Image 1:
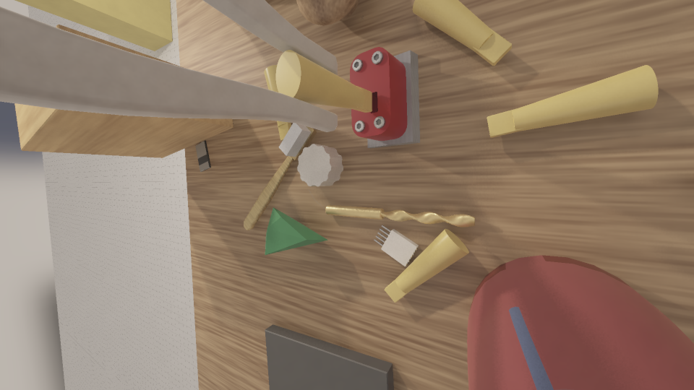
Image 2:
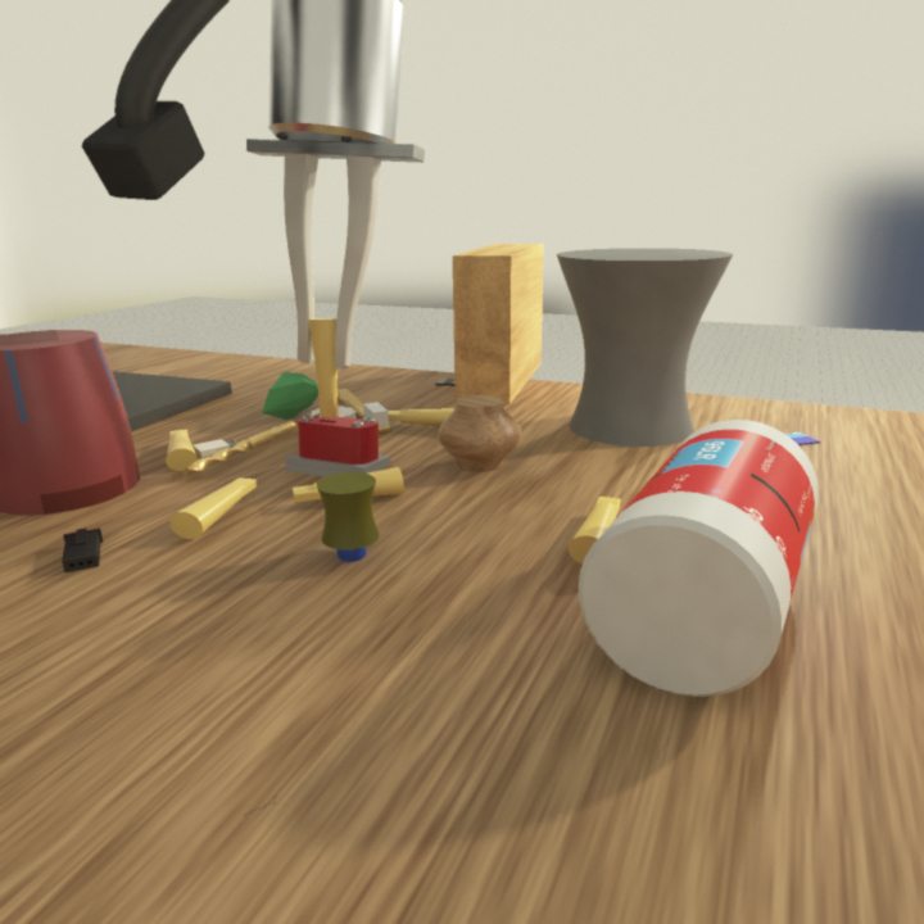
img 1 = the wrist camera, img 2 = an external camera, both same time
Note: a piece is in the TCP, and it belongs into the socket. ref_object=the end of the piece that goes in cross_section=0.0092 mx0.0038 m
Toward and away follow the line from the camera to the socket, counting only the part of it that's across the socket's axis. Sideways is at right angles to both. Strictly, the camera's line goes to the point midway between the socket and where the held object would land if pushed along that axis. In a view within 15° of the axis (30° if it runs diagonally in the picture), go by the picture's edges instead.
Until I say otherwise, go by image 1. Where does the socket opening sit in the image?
[373, 102]

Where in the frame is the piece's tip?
[368, 102]

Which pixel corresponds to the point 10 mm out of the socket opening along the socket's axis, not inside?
[362, 97]

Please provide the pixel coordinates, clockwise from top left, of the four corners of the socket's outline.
[369, 93], [377, 91], [378, 111], [370, 113]

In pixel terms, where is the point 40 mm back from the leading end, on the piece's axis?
[308, 82]

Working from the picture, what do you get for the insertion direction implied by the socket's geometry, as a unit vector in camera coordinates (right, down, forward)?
[0.60, -0.07, 0.80]

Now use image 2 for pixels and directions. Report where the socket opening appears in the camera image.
[327, 421]

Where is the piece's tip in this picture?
[329, 416]

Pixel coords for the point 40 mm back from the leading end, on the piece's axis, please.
[324, 337]

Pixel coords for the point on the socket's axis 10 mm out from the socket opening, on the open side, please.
[327, 401]

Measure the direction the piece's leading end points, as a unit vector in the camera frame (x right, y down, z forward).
[0.01, 0.97, 0.23]

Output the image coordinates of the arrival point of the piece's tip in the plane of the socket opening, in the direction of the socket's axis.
[329, 420]

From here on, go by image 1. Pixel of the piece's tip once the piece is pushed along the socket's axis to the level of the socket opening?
[371, 103]

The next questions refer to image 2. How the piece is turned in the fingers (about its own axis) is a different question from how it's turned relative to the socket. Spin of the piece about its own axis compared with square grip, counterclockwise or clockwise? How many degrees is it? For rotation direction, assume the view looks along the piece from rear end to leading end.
Clockwise, 3°

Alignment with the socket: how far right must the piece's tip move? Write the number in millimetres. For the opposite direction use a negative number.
-1

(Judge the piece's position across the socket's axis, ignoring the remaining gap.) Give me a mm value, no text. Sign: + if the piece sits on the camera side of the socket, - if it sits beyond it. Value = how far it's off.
-1
